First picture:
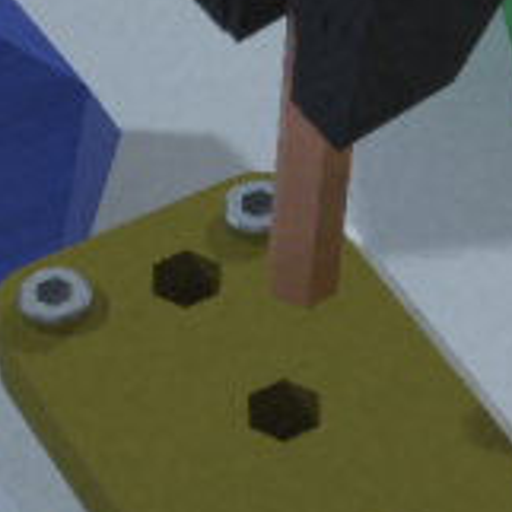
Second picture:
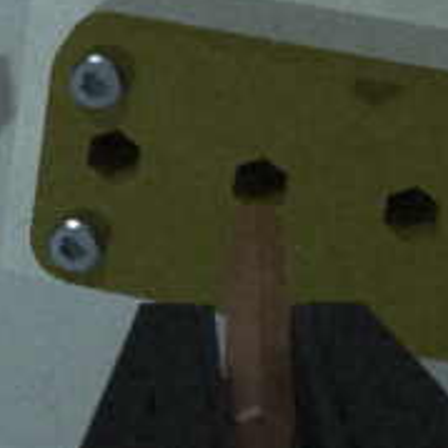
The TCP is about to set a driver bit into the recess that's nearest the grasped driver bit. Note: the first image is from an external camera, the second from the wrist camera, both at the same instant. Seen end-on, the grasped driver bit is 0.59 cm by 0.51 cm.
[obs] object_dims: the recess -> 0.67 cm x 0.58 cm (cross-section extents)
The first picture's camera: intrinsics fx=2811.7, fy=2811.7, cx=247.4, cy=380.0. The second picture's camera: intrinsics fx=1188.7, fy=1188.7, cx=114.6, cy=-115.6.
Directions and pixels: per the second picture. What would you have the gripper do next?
Tilt the driver bit's tail end 3° to the left and 3° further from the camera, pivoting on its tip. Turn it 8° clockwise, as seen from its tail end. Shift the driver bit 1.9 mm further from the camera. Then slide it straight in.
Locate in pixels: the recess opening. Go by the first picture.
(283, 410)
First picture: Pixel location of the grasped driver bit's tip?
(301, 284)
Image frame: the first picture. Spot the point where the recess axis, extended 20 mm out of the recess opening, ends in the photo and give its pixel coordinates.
(279, 246)
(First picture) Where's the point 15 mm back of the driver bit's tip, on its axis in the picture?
(314, 151)
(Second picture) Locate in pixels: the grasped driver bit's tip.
(256, 227)
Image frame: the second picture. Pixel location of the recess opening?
(260, 185)
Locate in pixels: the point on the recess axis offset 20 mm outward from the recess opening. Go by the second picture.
(251, 273)
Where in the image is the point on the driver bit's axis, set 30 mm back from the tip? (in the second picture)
(257, 393)
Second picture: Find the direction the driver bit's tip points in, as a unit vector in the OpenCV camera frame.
[0.11, -0.12, 0.99]
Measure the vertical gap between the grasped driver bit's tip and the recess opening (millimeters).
14.4 mm
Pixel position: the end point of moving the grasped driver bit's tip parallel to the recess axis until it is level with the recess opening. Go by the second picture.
(262, 168)
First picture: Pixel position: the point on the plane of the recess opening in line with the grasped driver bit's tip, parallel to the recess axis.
(303, 400)
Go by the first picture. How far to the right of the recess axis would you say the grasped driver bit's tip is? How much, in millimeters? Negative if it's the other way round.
1.6
